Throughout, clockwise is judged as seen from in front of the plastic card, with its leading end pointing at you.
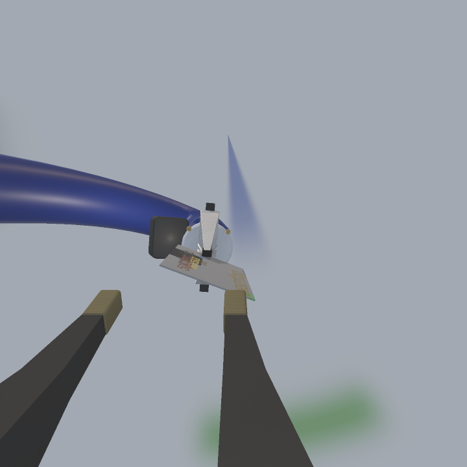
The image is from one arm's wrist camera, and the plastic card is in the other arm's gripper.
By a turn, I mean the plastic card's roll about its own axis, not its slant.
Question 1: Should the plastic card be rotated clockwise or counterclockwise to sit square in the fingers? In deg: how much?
counterclockwise, 17 degrees
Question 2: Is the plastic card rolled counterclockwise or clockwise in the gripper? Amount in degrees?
clockwise, 17 degrees
